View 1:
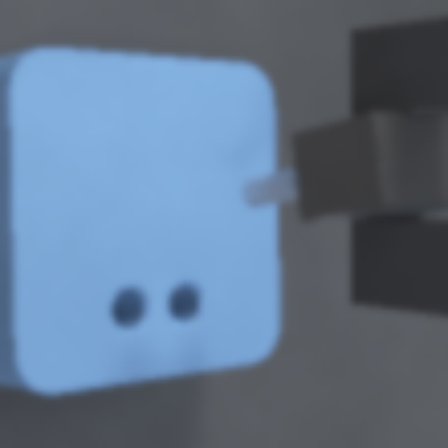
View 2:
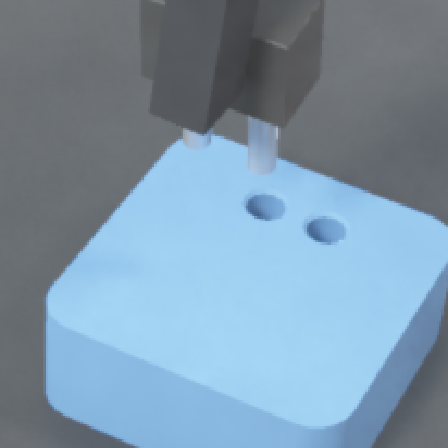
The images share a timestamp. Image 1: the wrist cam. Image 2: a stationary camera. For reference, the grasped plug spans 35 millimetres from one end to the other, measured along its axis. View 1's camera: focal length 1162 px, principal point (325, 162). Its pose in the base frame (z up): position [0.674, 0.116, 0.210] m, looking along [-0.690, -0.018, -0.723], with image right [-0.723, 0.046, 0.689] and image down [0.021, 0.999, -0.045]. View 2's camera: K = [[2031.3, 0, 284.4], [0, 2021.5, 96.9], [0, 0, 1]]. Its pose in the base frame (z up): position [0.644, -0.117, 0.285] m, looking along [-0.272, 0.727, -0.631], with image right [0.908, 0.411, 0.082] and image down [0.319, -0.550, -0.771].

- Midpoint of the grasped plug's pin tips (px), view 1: (281, 192)
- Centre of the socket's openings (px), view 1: (159, 306)
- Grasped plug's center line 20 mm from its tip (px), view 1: (367, 174)
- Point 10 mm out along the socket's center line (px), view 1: (193, 309)
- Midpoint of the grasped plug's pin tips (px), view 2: (229, 152)
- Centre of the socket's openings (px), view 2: (296, 215)
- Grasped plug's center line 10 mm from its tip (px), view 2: (230, 109)
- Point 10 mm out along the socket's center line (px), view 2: (301, 174)
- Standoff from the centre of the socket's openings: 27.1 mm
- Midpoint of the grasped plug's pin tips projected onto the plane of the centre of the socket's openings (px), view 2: (219, 270)
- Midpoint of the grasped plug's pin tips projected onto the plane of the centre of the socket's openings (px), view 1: (182, 196)
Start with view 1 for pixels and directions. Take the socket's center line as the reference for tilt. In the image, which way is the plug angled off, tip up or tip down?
Tip down
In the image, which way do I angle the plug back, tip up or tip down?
Tip up
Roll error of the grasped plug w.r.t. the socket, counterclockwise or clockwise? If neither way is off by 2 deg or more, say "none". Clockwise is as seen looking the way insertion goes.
none
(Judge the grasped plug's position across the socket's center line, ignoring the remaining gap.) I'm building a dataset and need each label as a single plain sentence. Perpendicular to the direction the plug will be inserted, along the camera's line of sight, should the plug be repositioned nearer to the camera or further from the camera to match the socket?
It should be repositioned nearer to the camera.
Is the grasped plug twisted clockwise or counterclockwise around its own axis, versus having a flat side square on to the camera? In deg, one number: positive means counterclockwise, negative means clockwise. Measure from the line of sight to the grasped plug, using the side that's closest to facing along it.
-8
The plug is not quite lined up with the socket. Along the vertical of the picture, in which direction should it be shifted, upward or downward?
Downward
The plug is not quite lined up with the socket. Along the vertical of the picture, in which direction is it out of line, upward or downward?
Upward
